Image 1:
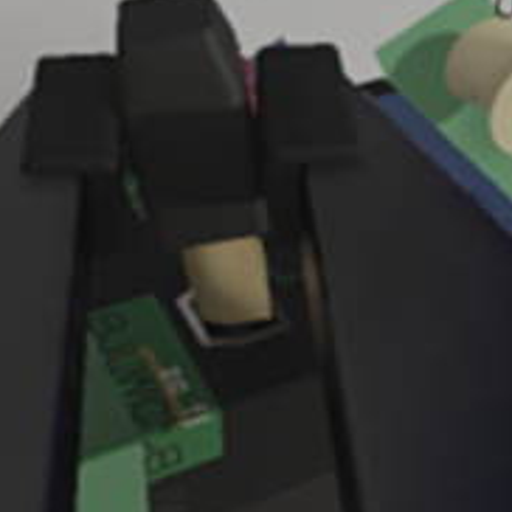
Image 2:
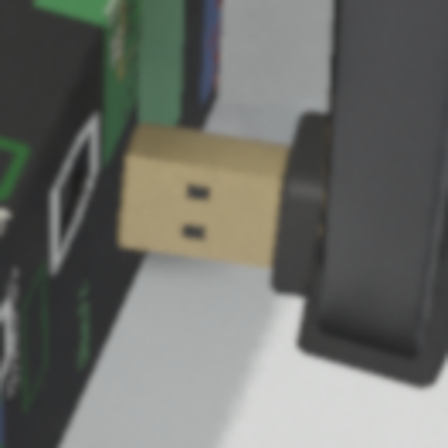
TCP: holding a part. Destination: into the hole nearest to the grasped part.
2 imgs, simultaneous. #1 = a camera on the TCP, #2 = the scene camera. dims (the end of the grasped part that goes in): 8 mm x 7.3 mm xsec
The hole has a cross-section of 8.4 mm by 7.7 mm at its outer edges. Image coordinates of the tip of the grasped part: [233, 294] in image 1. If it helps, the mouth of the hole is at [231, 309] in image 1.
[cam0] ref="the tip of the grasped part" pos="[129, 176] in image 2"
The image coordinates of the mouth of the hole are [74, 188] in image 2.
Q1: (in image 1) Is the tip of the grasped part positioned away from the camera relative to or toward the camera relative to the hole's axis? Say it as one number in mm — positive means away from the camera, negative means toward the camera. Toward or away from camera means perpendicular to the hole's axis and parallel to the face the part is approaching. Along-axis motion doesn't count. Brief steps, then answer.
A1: Image 1: tip at [233, 294], hole at [231, 309]
Image 2: tip at [129, 176], hole at [74, 188]
Let g be the gap along the axis, d the offset away from image 1's camera, and s the offset to the right in image 1
s ≈ 0.3 mm
In image 1 it looks 1.4 mm out along the axis: 0.73 g + 0.68 d = 1.4
In image 2 it looks -2.0 mm across the axis (down is positive): 0.86 d + 0.52 s = -2.0
Solving: g = 4.3 mm, d = -2.5 mm
So: -2.5

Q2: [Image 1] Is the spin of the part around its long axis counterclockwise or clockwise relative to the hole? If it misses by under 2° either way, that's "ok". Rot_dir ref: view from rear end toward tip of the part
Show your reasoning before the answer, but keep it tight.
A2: Across its tip, its midline runs from [198, 300] to [267, 289]
Matched to the hole, that would run from [201, 309] to [264, 279]
So it's rolled about 21° clockwise
So: clockwise

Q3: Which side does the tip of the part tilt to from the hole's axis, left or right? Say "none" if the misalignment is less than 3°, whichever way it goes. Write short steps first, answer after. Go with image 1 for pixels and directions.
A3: Tip at [233, 294]
30 mm back along its center line: [175, 62]
If it were straight, that would be at [224, 46]
The difference has a component of 49.2 px left
At about 10.6 px/mm, that's 49.2 / 10.6 = 4.6 mm
Its rear end leans asin(4.6 / 30) = 9° that way, so its tip points right
So: right

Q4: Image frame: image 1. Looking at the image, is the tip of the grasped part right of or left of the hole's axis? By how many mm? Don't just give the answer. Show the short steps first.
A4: Tip at [233, 294], hole at [231, 309]
Gap along the axis ≈ 4.3 mm
Pushed straight in, it lands at [234, 326]
Its miss has a component of 2.7 px right
Scale that way ≈ 9.43 px/mm
Offset = 2.7 / 9.43 = 0.3 mm
So: right, 0.3 mm

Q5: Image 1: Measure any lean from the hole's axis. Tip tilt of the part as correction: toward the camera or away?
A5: As correction, the tip should be tilted 4° toward the camera.

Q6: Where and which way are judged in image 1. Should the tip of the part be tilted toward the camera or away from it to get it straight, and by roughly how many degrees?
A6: Toward the camera, 4°
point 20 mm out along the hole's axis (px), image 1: [225, 154]
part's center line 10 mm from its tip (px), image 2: [258, 196]
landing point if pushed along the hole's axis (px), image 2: [77, 161]

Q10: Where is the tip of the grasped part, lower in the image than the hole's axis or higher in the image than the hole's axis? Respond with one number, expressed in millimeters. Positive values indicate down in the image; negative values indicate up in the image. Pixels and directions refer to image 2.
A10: -2.0

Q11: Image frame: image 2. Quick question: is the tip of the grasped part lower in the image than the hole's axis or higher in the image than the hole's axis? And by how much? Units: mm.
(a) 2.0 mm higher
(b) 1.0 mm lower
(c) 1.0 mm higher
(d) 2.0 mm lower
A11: a

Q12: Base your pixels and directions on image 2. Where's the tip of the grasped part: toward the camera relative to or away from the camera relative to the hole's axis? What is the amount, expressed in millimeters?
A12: toward, 1.6 mm

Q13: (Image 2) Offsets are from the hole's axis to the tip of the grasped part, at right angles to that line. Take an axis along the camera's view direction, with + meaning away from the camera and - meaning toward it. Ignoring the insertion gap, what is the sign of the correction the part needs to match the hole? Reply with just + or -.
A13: +
